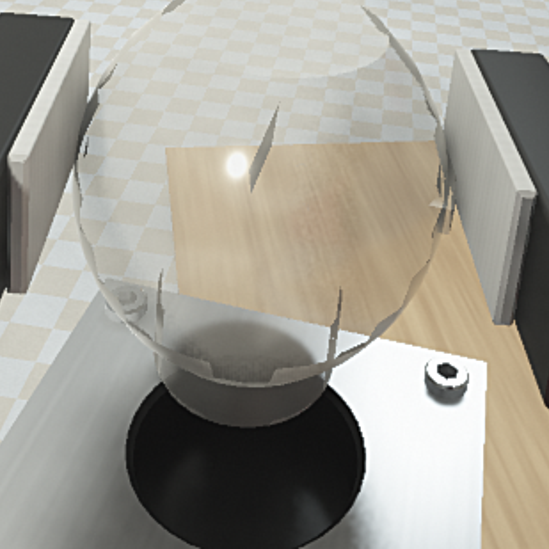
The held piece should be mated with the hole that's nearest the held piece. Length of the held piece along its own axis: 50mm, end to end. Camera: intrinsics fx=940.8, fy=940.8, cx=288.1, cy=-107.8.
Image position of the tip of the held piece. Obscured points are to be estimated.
x=243, y=357
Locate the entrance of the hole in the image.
x=246, y=443
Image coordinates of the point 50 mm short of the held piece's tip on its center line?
x=275, y=24
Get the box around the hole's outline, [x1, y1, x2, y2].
[133, 359, 358, 548]
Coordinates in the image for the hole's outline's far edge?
x=252, y=360
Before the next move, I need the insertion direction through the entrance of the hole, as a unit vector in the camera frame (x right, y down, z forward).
[-0.07, 0.96, 0.27]
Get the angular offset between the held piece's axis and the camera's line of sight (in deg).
47.9°
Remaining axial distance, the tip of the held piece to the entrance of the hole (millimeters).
2.0 mm
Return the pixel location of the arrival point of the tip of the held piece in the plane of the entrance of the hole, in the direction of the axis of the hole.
x=242, y=369
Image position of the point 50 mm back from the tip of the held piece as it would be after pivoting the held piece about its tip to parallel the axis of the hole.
x=268, y=23
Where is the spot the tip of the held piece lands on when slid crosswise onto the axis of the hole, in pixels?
x=247, y=430
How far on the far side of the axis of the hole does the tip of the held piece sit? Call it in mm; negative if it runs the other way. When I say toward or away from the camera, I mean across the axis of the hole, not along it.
+12.3
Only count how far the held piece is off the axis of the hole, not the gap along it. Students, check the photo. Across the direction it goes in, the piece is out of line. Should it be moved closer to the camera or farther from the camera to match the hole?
Closer
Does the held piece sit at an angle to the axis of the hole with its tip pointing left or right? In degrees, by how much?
left, 1.0°
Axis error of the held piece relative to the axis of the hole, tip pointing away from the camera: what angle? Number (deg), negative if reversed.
+0.2
